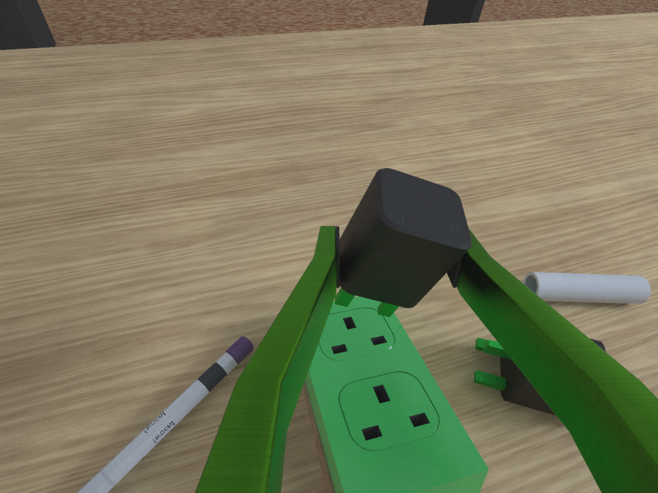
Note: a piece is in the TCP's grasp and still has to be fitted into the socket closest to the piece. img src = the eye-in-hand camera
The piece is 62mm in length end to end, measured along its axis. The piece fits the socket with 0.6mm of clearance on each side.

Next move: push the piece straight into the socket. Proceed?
Not yet. Tilt the piece's back end 21 degrees left and 14 degrees farther from the camera, pivoting on its tip. Twist it 16 degrees counterclockwise, as seen from its back end. Move the piece 3.5 mm left and 4.0 mm farther from the camera. Then guide it straight in.
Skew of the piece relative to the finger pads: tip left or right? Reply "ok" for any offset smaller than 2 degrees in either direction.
left
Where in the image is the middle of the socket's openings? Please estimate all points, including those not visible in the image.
(353, 332)
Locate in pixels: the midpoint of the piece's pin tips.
(361, 291)
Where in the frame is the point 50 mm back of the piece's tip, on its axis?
(410, 224)
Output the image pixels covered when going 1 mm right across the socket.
1.8
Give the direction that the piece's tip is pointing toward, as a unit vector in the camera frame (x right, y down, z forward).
[-0.34, 0.62, 0.71]
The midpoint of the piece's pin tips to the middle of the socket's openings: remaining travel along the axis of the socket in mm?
32.2 mm
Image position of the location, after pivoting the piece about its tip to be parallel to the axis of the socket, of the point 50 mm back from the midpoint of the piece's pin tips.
(365, 200)
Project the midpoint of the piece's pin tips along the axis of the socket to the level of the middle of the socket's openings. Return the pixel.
(359, 337)
